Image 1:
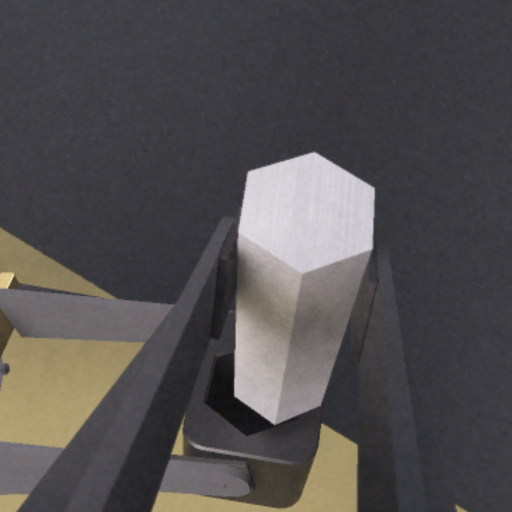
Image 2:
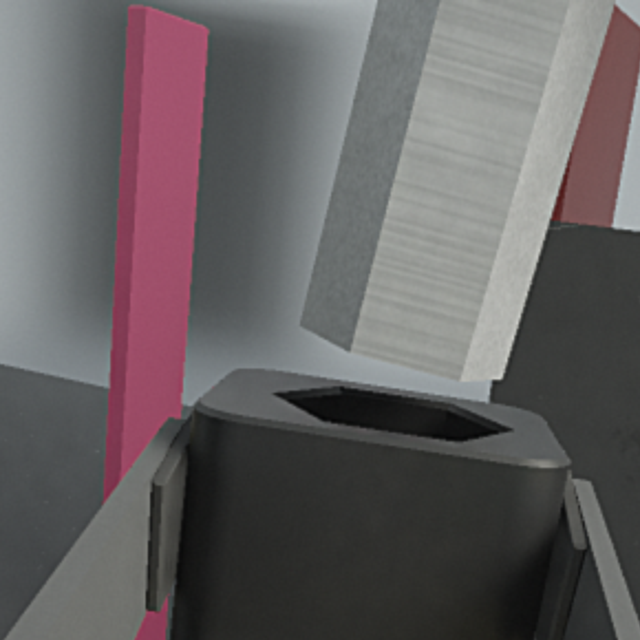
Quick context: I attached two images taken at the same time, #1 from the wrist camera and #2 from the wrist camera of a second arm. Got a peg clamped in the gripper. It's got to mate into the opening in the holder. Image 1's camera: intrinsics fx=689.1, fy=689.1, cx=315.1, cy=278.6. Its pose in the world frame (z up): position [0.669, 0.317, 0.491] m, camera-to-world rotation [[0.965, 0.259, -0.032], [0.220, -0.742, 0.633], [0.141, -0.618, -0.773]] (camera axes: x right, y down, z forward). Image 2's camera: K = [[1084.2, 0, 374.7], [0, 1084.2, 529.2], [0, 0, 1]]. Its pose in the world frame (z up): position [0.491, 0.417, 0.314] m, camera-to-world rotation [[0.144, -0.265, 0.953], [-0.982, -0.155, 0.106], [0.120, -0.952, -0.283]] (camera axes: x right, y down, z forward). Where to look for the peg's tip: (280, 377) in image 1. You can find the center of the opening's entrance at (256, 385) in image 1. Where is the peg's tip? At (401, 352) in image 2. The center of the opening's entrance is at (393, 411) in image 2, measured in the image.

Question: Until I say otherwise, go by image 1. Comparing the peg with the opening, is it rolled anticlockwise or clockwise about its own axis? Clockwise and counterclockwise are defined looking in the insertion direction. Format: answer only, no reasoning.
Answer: Anticlockwise
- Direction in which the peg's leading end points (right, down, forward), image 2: [-0.26, 0.92, 0.29]
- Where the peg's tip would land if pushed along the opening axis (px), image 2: (393, 403)
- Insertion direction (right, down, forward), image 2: [-0.15, 0.95, 0.28]
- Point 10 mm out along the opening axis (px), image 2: (403, 345)
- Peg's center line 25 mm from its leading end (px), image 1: (285, 345)
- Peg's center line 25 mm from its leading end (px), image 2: (445, 189)
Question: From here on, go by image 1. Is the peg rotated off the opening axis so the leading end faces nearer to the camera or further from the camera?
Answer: Further
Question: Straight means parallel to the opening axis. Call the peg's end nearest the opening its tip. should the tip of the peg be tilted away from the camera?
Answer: no
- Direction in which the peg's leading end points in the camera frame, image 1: [-0.11, 0.51, 0.85]
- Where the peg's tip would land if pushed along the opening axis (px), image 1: (277, 388)
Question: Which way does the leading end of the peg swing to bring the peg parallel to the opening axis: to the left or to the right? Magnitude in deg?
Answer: 1.0° left
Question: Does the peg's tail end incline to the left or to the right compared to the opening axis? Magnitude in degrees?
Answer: 1.0° left
